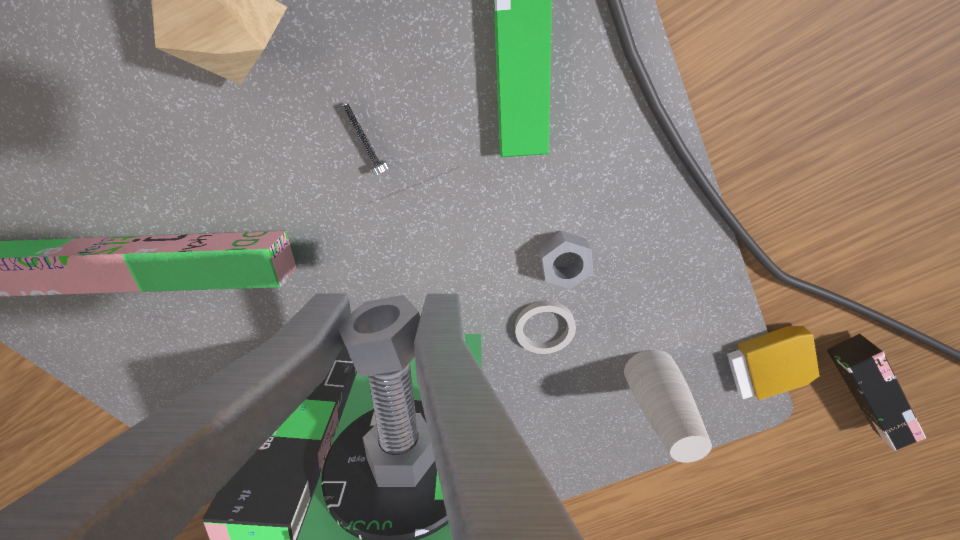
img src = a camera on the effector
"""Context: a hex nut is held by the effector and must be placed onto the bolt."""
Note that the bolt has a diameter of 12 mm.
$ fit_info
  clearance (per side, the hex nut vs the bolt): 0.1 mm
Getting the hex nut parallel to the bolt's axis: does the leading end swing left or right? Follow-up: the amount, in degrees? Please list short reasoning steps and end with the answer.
Leading end at [388, 349]
10 mm back along its center line: [377, 319]
If it were straight, that would be at [384, 318]
The difference has a component of 7.6 px left
At about 4.02 px/mm, that's 7.6 / 4.02 = 1.9 mm
Its tail end leans asin(1.9 / 10) = 11° that way, so its leading end points right
Final answer: left, 11°
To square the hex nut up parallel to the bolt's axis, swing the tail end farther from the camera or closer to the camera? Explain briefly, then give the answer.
If it were straight, the hex nut would be seen about 51° from end-on
It's seen about 55° from end-on
Its tail end leans 55 - 51 = 4° farther from the camera, so its leading end points closer to the camera
Final answer: closer
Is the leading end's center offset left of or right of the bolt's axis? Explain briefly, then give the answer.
Leading end at [388, 349], bolt at [388, 361]
Gap along the axis ≈ 3.9 mm
Pushed straight on, it lands at [390, 360]
Its miss has a component of 2.3 px right
Scale that way ≈ 3.79 px/mm
Offset = 2.3 / 3.79 = 0.6 mm
Final answer: right
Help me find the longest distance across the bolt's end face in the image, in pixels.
44 px
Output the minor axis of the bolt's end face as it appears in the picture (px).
28 px
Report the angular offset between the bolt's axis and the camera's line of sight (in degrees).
49°
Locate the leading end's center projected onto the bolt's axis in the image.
[386, 350]
